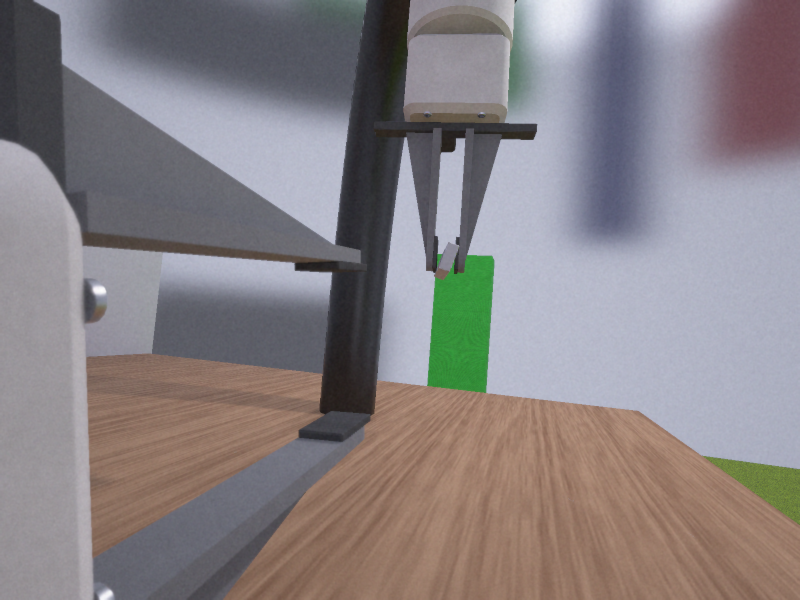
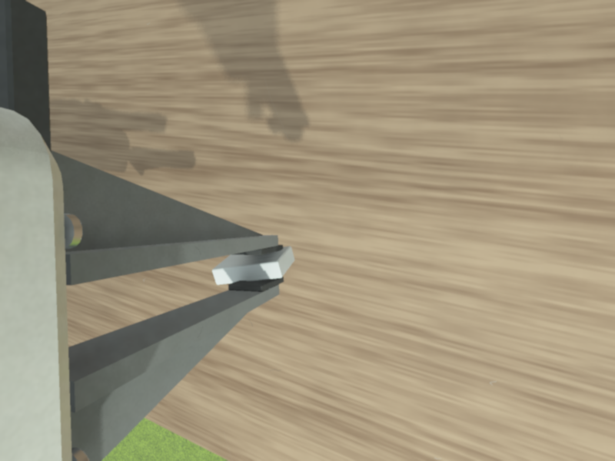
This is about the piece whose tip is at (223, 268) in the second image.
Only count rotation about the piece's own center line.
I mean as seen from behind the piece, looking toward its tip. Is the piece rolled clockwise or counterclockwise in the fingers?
Counterclockwise
